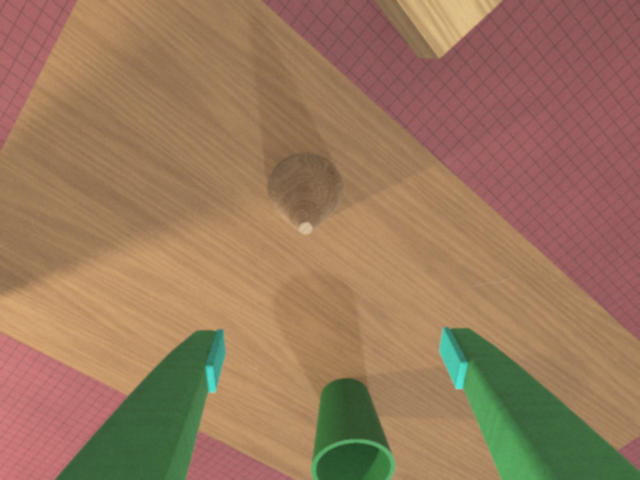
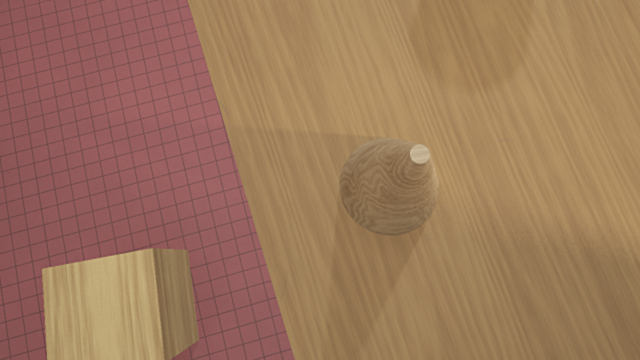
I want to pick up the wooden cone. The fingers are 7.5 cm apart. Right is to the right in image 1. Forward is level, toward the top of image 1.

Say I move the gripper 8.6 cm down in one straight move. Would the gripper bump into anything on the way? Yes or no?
No

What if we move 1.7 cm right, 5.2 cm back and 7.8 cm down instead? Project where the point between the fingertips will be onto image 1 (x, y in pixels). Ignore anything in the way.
(353, 324)

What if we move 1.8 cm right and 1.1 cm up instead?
(391, 359)

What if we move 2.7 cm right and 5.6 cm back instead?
(397, 448)

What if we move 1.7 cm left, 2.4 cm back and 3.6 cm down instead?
(291, 332)

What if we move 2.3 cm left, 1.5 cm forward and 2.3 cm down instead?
(270, 272)

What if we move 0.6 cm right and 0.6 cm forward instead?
(350, 325)

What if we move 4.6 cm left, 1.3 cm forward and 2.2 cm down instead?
(209, 278)
